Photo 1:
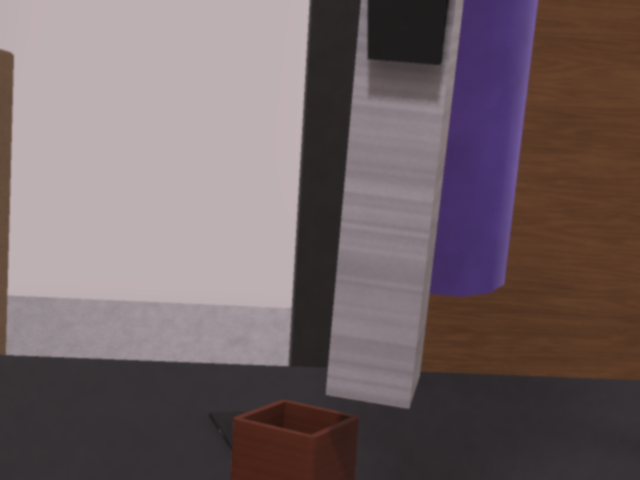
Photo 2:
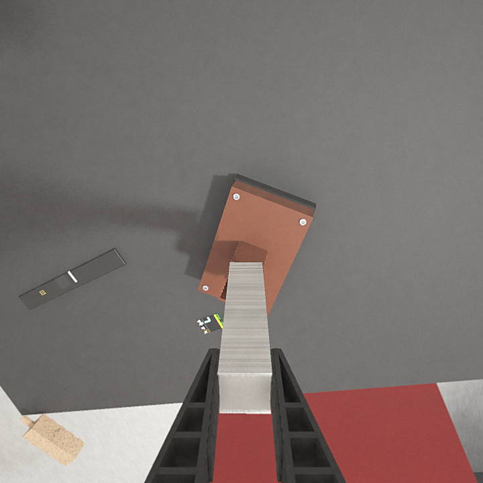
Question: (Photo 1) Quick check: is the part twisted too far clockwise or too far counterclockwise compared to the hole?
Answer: counterclockwise
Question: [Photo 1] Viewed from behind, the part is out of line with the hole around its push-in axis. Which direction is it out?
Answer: Counterclockwise
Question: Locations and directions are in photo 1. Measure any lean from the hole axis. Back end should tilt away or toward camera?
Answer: away
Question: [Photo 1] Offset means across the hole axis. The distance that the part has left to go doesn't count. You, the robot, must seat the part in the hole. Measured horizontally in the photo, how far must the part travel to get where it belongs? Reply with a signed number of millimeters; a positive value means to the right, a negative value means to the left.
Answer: -17.1 mm
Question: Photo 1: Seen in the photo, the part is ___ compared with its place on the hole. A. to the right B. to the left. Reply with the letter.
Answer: A
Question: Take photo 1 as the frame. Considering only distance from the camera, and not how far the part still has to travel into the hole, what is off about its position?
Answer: It is too close to the camera
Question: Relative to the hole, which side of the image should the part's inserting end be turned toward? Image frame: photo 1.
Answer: Right
